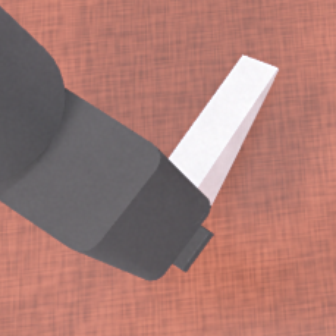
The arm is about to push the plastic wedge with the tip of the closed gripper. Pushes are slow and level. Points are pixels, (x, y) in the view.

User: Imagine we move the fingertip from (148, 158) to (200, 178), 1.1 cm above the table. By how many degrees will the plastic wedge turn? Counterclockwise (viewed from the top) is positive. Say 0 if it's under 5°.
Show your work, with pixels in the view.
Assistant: In the view, it goes mostly right.
The center of mass is at (212, 144).
The push's line passes below the center of mass.
Pushing right, below the center of mass, turns it counterclockwise.
Answer: 24
